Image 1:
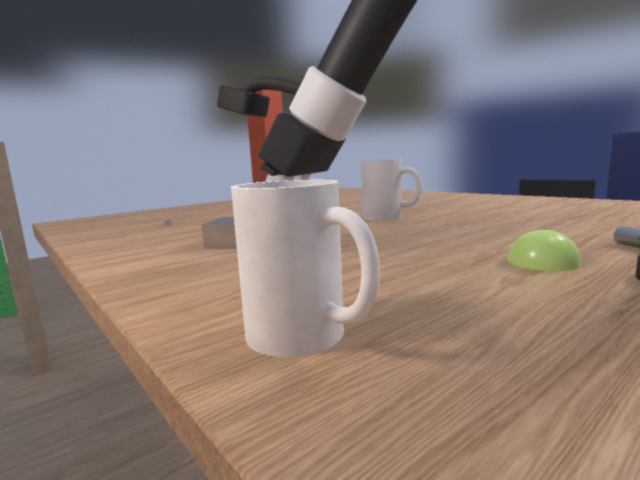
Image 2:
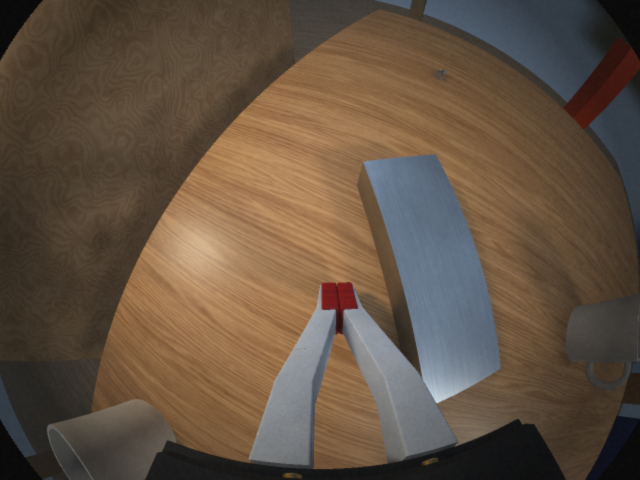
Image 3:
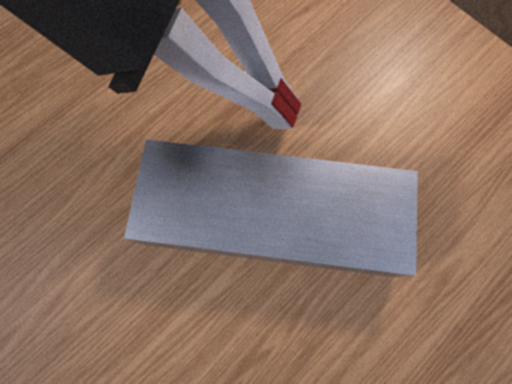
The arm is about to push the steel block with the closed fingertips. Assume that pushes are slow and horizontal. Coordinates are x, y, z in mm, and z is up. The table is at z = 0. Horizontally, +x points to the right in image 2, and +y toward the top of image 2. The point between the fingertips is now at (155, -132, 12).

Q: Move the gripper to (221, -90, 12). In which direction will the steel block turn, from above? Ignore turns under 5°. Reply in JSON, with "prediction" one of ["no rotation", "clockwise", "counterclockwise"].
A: {"prediction": "clockwise"}

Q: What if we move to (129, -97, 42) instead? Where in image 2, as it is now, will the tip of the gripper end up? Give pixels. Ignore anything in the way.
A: (293, 230)
